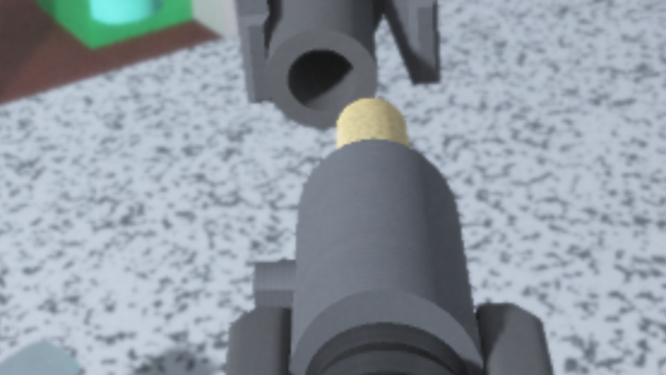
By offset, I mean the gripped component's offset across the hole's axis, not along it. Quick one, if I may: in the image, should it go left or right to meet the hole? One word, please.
left
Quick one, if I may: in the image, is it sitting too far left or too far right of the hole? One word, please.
right
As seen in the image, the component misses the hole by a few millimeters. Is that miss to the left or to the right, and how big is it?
To the right, 5.2 mm
